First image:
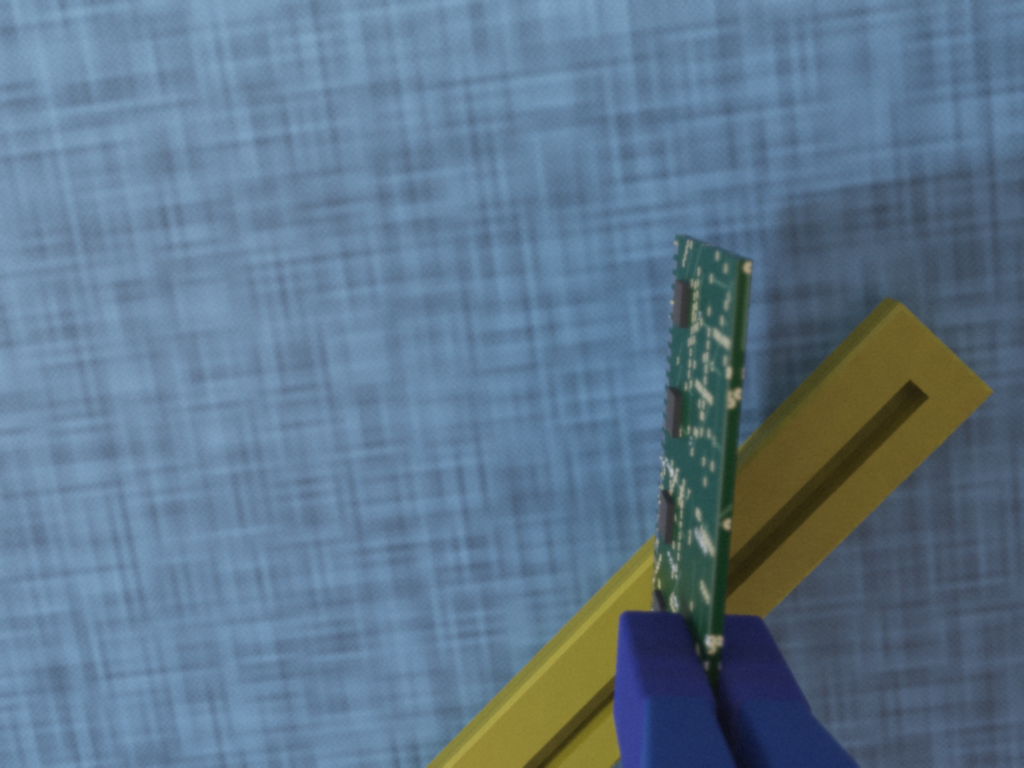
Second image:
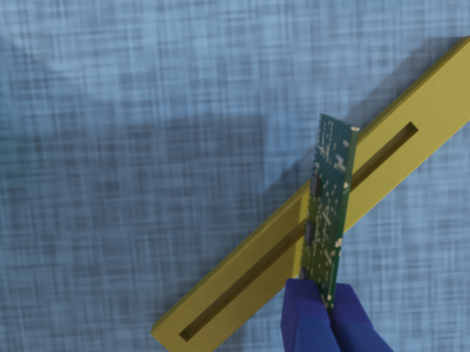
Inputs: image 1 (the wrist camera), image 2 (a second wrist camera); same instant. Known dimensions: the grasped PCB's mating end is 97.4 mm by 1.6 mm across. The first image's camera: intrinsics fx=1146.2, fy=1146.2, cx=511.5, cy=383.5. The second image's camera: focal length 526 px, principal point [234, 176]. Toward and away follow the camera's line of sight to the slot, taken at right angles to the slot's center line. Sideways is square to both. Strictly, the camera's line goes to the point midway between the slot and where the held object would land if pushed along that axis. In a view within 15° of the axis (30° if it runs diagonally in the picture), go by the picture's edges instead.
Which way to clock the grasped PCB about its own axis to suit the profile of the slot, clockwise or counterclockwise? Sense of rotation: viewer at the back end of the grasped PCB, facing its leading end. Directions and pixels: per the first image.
Clockwise

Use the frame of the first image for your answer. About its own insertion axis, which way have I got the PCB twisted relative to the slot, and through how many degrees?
Counterclockwise, through 40 degrees.

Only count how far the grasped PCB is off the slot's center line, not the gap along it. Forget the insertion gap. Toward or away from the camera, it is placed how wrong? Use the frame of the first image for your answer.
Too much toward the camera

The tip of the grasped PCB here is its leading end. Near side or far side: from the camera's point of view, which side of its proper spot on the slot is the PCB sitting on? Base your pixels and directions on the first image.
Near side

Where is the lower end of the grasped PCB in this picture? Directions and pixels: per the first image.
[657, 574]

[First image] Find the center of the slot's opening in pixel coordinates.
[674, 633]

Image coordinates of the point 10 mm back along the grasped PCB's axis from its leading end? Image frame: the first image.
[666, 599]

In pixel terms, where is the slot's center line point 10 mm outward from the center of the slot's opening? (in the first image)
[683, 662]

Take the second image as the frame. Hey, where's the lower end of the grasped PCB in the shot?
[301, 267]

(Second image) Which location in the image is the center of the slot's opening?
[294, 235]

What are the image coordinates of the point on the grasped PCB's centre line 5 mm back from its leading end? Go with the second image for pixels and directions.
[303, 273]

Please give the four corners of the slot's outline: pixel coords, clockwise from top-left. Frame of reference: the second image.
[179, 333], [409, 121], [417, 131], [187, 341]

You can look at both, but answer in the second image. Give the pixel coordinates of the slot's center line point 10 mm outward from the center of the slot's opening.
[298, 245]

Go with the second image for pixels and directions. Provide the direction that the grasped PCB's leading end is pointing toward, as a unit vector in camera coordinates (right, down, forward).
[0.01, -0.18, 0.98]

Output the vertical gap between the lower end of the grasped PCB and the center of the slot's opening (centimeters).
0.17 cm

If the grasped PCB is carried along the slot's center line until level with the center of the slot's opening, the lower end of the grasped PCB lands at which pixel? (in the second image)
[300, 265]

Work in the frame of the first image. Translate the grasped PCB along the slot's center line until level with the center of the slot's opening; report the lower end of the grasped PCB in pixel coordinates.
[656, 569]

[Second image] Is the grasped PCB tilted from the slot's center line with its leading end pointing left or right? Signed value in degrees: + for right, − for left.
1
